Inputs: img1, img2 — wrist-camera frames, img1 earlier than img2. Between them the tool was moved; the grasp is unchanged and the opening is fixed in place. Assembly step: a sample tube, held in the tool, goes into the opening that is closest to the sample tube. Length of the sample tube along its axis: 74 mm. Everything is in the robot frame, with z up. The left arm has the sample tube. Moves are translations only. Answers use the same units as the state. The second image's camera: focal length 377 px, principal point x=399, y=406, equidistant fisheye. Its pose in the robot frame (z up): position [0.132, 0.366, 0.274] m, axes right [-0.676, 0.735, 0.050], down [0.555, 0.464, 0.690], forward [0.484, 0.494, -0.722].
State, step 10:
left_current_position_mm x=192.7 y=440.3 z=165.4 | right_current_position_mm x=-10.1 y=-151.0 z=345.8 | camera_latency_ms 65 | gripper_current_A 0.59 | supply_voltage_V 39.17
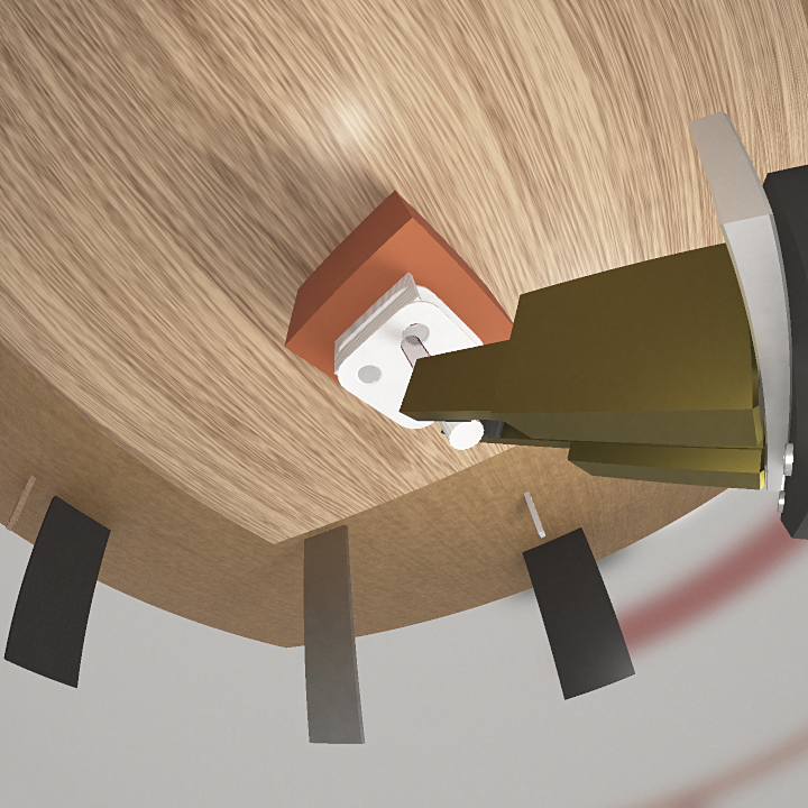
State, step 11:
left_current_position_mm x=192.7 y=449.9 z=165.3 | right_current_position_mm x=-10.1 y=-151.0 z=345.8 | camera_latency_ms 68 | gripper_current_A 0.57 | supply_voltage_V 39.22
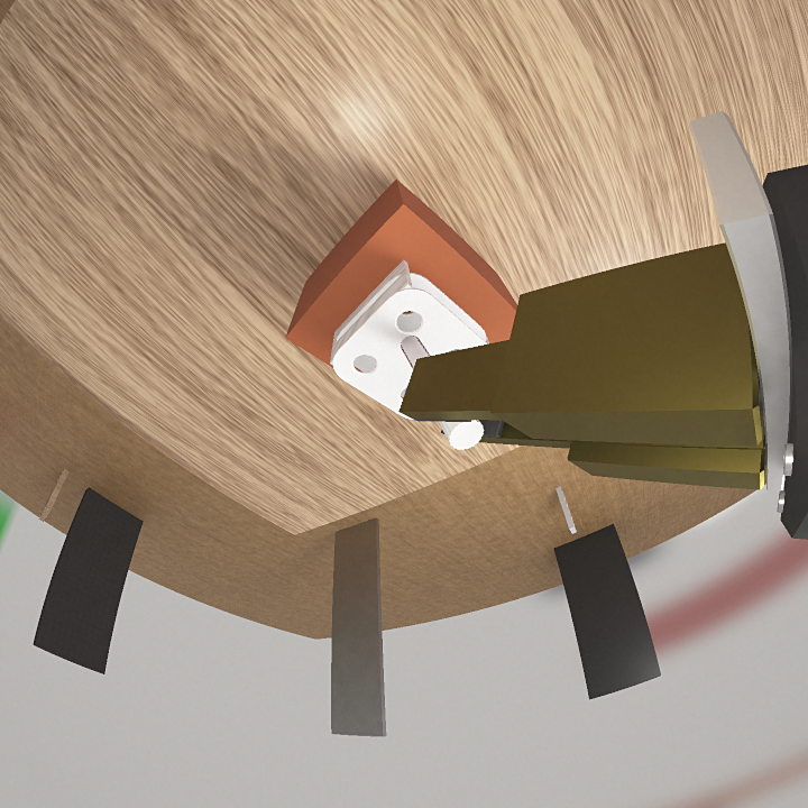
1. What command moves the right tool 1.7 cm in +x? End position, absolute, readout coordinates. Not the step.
x=6.9 y=-151.0 z=345.8
